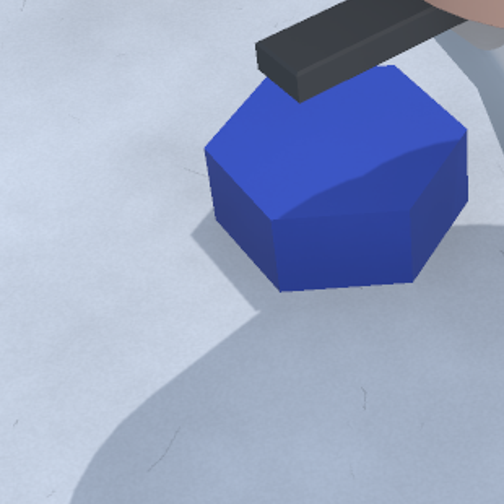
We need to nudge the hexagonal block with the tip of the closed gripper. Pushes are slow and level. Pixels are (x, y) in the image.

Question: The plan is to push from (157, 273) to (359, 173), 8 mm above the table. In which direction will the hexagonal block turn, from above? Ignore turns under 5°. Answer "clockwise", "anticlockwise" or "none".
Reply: none
